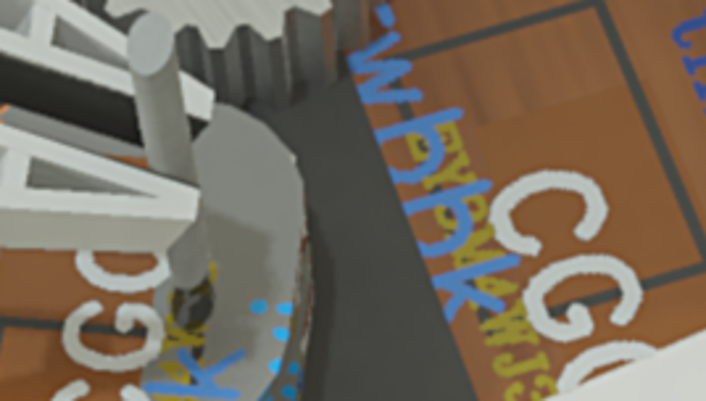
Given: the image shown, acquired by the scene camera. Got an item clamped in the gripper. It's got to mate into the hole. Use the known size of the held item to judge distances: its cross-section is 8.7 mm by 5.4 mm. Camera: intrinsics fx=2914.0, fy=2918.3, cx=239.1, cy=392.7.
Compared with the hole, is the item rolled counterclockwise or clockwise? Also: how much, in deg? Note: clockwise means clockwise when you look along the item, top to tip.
0°
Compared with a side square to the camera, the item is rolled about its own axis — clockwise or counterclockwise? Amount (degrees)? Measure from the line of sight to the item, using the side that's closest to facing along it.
Clockwise, 17°
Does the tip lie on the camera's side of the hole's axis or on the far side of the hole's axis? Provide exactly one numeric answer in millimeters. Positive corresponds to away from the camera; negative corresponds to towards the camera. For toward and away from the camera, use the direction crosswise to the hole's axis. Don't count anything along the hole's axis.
+0.2
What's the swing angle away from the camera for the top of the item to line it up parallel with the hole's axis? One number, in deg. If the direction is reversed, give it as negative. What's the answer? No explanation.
0
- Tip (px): [189, 260]
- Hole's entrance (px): [192, 299]
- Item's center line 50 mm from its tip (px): [151, 52]
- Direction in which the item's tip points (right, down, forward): [0.07, 0.45, 0.89]
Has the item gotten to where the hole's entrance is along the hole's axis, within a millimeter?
No
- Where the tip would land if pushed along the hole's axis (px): [196, 297]
